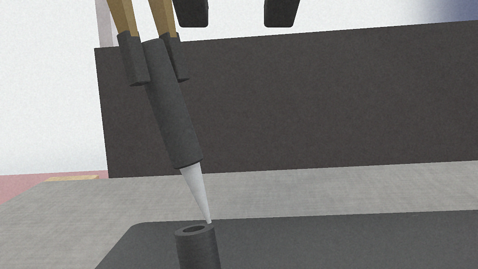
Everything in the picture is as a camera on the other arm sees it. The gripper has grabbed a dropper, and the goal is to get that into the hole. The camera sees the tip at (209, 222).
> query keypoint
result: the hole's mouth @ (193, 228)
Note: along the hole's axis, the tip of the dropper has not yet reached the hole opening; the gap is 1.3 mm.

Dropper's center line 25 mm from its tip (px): (192, 175)
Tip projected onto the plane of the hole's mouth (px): (210, 225)
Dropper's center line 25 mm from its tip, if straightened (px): (200, 172)
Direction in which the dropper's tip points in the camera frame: [0.32, 0.94, 0.10]
